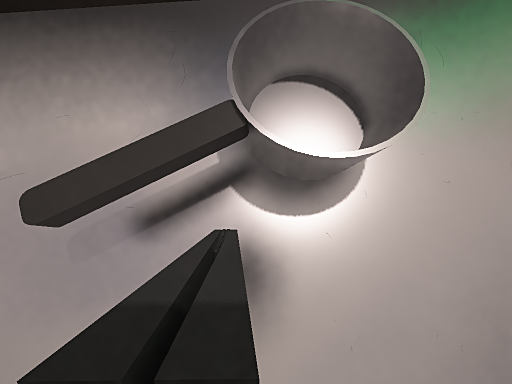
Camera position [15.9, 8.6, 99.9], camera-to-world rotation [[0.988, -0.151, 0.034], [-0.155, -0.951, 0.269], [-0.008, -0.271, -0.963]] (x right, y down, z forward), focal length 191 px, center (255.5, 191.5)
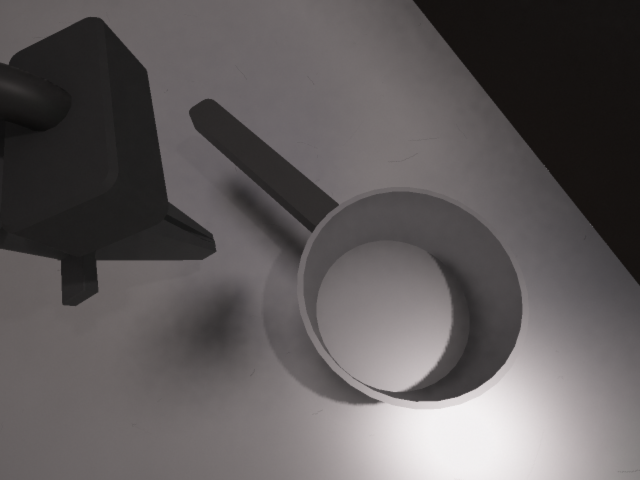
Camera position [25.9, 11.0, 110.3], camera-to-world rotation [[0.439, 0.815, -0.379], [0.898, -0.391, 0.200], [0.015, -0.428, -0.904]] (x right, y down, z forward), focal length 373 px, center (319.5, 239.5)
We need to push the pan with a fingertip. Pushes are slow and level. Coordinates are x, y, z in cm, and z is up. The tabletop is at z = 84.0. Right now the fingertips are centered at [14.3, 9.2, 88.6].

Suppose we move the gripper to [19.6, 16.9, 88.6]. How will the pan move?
It slides along with almost no turn.
